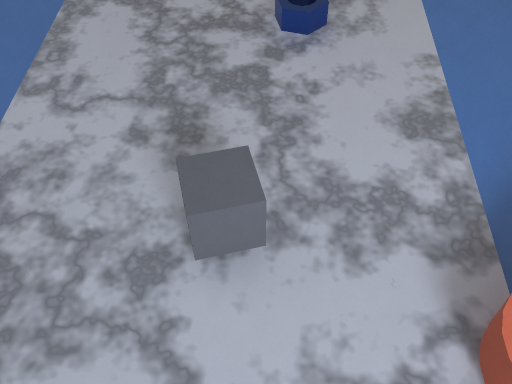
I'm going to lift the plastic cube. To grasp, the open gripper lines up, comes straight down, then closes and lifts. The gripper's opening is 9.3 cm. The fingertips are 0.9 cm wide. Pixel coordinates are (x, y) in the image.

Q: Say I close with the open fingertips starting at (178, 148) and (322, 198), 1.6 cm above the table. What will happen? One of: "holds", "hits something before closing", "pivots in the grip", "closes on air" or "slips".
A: slips
